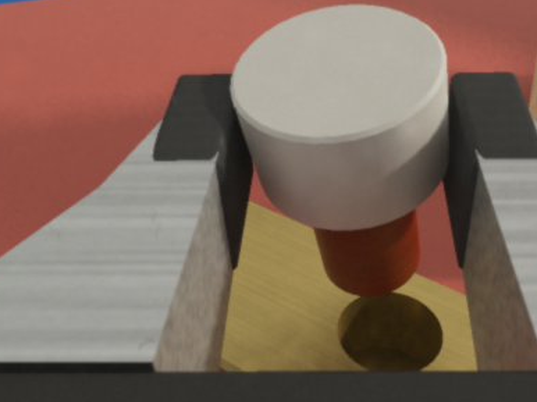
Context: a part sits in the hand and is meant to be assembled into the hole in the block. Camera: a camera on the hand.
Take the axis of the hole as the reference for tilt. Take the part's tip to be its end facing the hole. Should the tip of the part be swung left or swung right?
It should be swung left.
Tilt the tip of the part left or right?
Left
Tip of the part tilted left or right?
Right
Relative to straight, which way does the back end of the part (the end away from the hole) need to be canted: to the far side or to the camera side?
Far side
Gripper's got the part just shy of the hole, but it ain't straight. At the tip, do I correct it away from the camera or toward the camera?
Toward
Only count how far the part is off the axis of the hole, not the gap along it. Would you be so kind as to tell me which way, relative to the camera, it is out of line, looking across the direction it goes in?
Away from the camera
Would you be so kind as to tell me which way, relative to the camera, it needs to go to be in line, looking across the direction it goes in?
Toward the camera
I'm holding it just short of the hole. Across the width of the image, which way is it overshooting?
To the left.
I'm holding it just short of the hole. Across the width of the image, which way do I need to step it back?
To the right.
